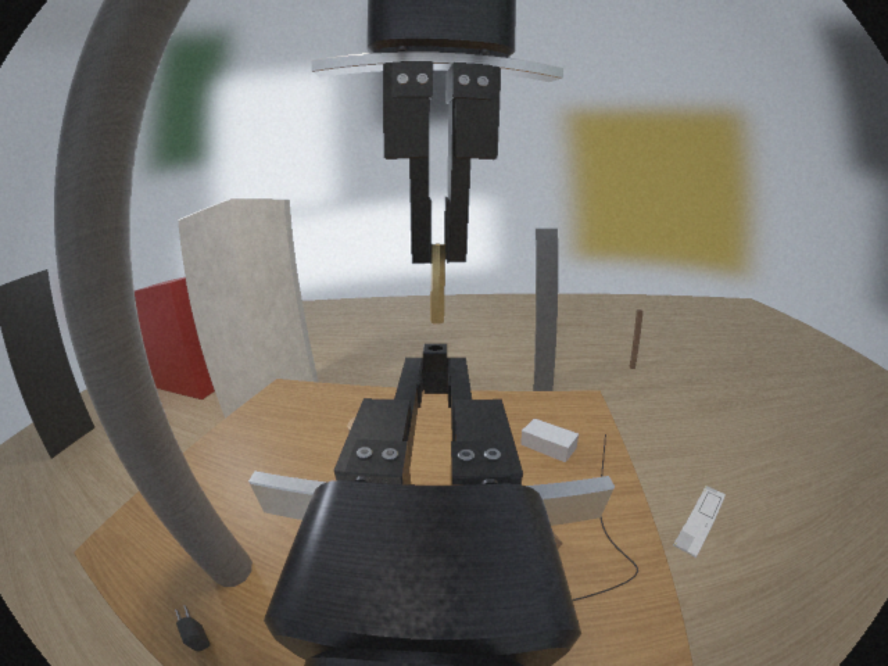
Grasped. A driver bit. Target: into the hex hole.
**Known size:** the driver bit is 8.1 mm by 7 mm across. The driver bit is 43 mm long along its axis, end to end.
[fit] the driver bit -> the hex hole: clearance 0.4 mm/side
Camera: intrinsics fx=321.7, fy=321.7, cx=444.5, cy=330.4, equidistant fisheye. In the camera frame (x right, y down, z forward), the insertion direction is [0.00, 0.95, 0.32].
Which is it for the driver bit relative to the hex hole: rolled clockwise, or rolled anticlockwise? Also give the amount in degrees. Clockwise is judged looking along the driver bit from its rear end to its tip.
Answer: Hard to tell from this view: somewhere between 13 degrees clockwise and 31 degrees anticlockwise. I'd look again from closer, or from another side.
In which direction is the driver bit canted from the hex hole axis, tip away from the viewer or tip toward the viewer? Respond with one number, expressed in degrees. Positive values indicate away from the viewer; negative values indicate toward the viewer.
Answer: 3
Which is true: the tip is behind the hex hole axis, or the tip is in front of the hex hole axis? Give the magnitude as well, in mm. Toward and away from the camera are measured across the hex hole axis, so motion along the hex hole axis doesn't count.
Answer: 8.8 mm behind
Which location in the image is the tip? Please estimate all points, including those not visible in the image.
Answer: [437, 322]
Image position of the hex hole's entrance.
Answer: [435, 347]
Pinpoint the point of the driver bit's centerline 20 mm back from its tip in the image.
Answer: [437, 286]
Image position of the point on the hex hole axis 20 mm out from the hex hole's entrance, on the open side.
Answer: [435, 311]
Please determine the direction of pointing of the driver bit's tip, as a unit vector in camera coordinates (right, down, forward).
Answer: [-0.02, 0.93, 0.36]
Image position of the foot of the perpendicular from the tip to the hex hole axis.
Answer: [435, 327]
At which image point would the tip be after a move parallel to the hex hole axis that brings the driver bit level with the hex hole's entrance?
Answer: [437, 342]
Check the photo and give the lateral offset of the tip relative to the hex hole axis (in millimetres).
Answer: 8.8
